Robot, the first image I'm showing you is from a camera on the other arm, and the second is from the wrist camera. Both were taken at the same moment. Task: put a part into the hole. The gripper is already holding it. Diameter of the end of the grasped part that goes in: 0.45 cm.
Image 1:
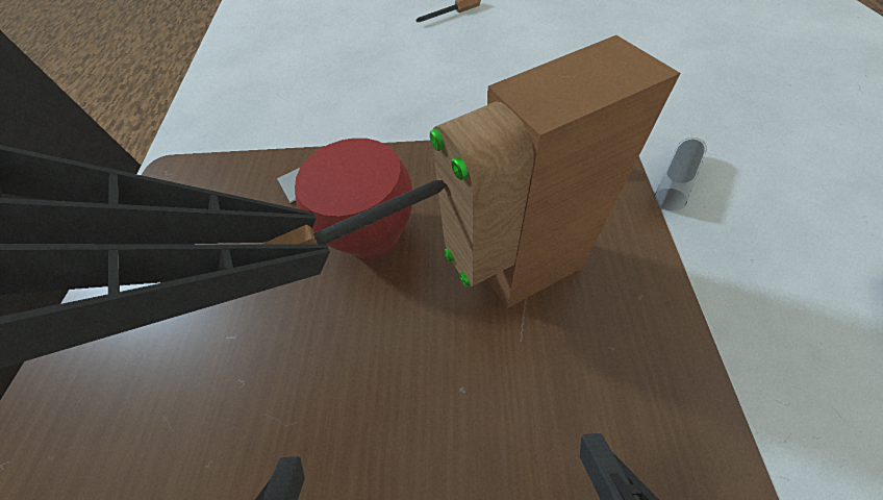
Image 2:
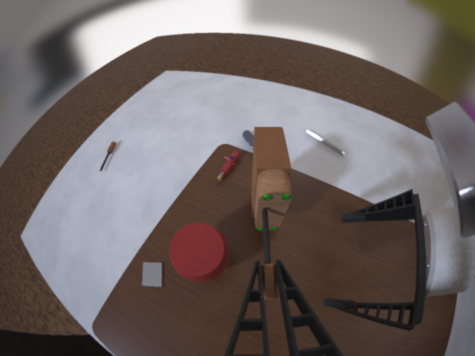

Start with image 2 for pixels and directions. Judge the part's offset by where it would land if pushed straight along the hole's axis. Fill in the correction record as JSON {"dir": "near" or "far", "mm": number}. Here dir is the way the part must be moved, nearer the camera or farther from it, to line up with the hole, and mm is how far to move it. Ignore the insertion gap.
{"dir": "far", "mm": 1}
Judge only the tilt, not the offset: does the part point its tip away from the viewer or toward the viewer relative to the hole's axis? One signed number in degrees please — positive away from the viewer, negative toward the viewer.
0
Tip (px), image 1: (443,183)
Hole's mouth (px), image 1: (447,190)
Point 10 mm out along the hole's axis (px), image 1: (420,202)
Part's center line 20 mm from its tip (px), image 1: (388,207)
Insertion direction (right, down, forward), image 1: [0.88, -0.43, 0.19]
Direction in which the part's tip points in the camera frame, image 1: [0.88, -0.43, 0.19]
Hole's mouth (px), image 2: (267,208)
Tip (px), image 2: (264,208)
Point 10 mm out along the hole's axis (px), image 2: (268,220)
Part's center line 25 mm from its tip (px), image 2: (266,238)
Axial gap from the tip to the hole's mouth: 0 mm
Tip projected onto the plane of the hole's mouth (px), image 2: (264,208)
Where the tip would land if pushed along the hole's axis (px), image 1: (443,183)
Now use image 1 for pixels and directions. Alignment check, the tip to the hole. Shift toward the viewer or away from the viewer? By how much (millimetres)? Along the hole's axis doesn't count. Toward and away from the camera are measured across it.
Toward, 1 mm
